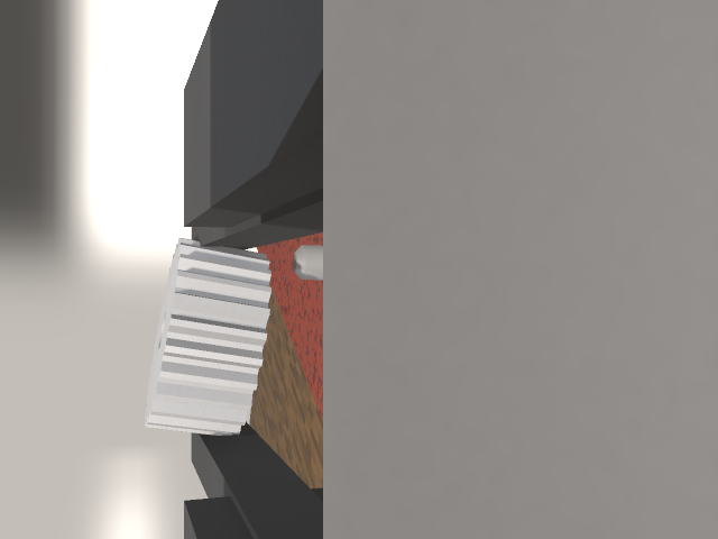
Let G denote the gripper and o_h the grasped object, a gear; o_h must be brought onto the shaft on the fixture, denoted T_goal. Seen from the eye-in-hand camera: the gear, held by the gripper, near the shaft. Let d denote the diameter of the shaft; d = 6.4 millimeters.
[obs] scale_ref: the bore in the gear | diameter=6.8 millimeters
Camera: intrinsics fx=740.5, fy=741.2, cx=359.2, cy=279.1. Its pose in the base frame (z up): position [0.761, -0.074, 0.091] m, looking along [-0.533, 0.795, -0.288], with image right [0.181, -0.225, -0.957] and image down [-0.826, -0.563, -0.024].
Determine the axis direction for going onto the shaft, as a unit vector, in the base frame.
[0.00, 0.00, -1.00]
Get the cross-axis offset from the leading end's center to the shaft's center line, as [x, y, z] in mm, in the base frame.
[13.5, 7.4, 0.0]
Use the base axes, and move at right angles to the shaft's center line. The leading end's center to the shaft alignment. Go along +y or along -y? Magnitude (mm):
7.4 mm +y
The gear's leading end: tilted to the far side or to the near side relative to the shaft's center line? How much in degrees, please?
1° to the far side
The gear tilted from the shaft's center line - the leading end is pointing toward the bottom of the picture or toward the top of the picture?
Down
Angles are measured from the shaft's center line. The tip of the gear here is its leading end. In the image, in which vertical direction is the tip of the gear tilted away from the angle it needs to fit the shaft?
Down
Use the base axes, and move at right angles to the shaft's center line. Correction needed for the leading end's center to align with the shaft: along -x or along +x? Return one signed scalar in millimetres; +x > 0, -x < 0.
13.5
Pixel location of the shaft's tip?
(294, 262)
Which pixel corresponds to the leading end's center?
(247, 344)
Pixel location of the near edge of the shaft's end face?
(296, 261)
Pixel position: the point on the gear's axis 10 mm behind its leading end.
(193, 335)
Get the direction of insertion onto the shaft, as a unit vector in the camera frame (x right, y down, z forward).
[0.96, 0.02, 0.29]
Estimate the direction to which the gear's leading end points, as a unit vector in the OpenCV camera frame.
[0.94, 0.18, 0.30]
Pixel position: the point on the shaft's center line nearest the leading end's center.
(251, 260)
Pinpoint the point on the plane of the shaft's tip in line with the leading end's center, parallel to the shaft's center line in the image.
(291, 344)
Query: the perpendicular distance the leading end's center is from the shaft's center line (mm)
15.4
